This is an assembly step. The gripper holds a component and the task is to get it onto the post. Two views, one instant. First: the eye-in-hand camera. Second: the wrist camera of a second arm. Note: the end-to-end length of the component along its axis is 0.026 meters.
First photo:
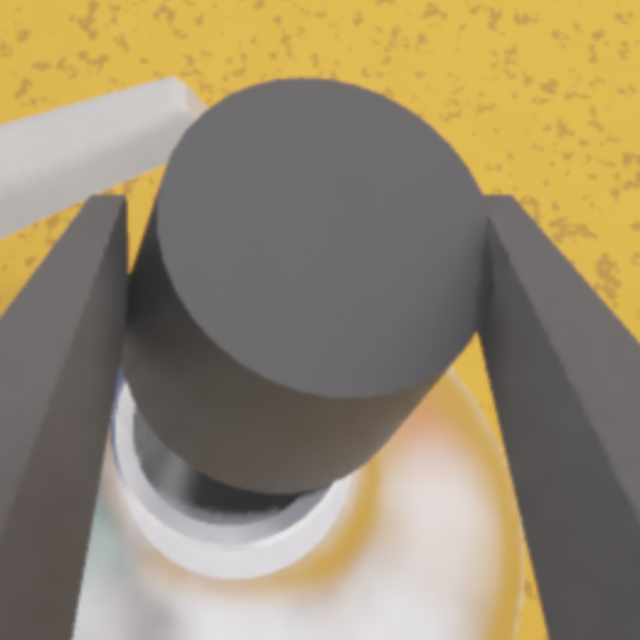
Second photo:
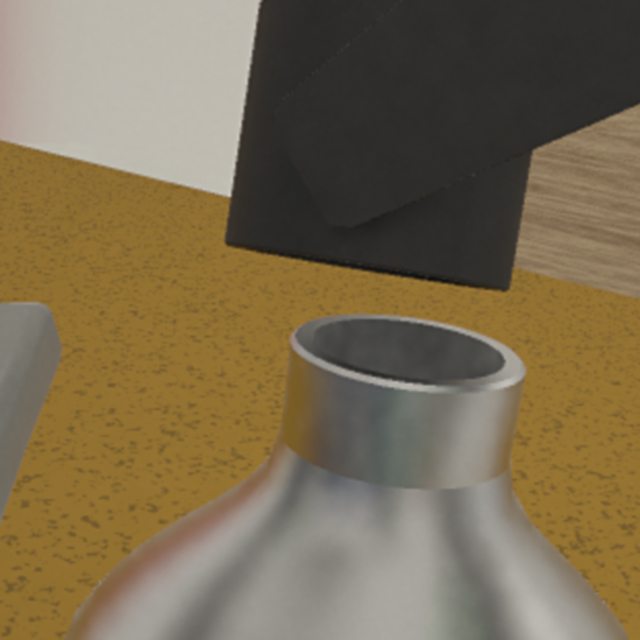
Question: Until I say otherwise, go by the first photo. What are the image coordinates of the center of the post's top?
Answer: [232, 421]
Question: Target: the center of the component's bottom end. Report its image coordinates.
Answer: [268, 338]
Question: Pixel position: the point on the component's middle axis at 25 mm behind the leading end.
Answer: [327, 231]
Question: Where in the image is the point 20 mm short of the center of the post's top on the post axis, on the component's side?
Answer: [223, 349]
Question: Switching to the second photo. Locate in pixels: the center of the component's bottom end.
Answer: [367, 269]
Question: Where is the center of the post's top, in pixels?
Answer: [409, 347]
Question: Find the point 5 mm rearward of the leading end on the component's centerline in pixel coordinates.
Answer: [374, 225]
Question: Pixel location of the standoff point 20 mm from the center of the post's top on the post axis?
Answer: [434, 167]
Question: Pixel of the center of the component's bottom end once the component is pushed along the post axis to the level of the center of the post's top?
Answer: [360, 328]
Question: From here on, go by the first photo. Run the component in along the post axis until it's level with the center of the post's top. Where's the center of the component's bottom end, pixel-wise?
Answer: [269, 363]
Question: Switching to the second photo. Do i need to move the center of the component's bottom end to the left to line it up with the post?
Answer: No
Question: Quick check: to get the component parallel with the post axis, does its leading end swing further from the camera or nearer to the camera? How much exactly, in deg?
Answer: Further, 14 degrees
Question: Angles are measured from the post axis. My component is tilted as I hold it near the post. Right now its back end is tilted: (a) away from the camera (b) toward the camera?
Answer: a
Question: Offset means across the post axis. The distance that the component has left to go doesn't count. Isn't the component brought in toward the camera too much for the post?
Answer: No
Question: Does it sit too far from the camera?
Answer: Yes.
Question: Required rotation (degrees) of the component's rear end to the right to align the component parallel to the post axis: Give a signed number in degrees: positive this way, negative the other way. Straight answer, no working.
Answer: -1
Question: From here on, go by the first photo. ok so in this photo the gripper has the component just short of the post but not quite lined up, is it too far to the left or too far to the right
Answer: too far to the right
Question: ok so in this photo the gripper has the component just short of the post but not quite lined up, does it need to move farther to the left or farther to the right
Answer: farther to the left
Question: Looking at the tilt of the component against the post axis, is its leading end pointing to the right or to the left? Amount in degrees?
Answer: Left, 14 degrees
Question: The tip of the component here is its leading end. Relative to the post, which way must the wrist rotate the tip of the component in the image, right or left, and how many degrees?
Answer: Right, 14 degrees
